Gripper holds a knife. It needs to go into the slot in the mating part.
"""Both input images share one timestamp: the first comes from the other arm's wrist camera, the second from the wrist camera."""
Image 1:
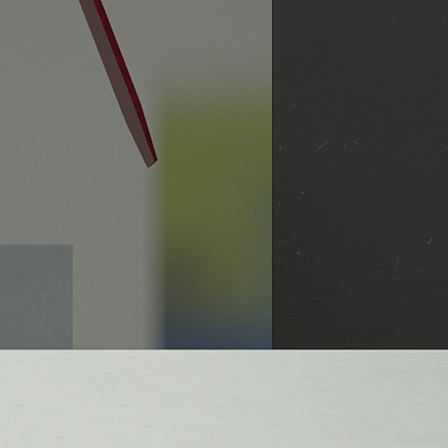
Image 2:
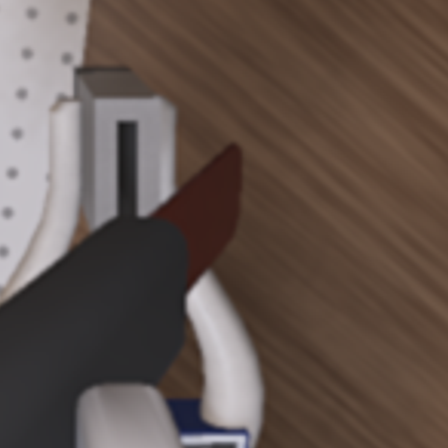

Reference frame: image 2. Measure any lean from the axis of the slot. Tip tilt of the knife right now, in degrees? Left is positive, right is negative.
-21.3°
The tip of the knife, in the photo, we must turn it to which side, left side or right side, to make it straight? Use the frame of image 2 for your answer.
left
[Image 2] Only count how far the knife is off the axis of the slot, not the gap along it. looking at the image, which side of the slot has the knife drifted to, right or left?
right
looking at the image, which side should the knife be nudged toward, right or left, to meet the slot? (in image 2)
left
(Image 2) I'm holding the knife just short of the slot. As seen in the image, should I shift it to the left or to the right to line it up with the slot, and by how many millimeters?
To the left, 18.7 mm
